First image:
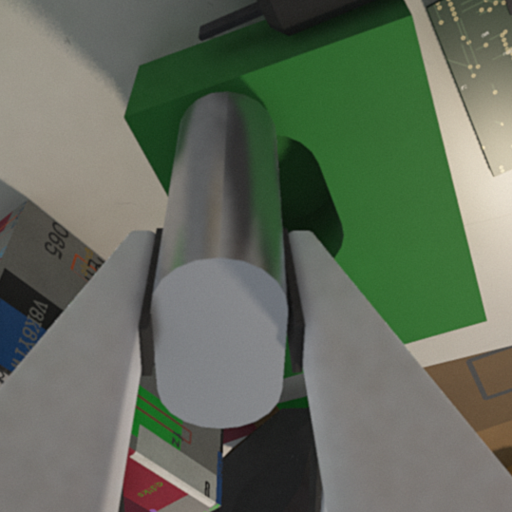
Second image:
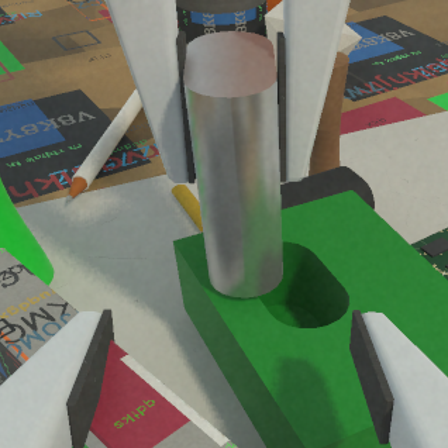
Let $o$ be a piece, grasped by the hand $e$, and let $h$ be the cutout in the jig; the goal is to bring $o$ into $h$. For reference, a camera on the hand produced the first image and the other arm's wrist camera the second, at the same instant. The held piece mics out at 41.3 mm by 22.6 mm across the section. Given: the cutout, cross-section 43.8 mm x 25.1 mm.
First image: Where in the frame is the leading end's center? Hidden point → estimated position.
[227, 172]
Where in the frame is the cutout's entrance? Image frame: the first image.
[284, 209]
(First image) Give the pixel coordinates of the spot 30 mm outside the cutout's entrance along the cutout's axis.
[289, 285]
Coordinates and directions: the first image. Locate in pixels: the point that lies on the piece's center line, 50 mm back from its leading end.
[221, 311]
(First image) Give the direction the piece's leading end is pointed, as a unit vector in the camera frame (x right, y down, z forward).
[-0.07, -0.62, 0.78]
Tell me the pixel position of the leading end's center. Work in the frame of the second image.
[245, 255]
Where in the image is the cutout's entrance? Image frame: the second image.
[293, 282]
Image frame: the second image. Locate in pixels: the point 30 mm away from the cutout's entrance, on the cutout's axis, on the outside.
[291, 197]
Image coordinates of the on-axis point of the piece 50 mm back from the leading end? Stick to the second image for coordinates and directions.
[233, 102]
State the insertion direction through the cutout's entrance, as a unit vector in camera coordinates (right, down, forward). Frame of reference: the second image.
[-0.01, 0.71, 0.70]
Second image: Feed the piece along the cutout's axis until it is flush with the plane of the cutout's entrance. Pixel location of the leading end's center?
[246, 260]
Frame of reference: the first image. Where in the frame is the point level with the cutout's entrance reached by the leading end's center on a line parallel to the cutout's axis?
[227, 167]
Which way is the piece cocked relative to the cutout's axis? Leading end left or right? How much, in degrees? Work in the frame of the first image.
0°
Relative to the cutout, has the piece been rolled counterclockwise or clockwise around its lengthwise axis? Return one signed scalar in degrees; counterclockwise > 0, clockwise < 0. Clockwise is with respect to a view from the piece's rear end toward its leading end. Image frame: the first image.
-23
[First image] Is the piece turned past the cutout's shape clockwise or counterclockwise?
clockwise
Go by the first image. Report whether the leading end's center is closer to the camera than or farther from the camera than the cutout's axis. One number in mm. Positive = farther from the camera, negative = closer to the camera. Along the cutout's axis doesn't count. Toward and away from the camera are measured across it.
-12.5
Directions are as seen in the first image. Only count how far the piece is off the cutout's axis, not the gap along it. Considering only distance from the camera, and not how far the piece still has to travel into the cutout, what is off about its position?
It is too close to the camera
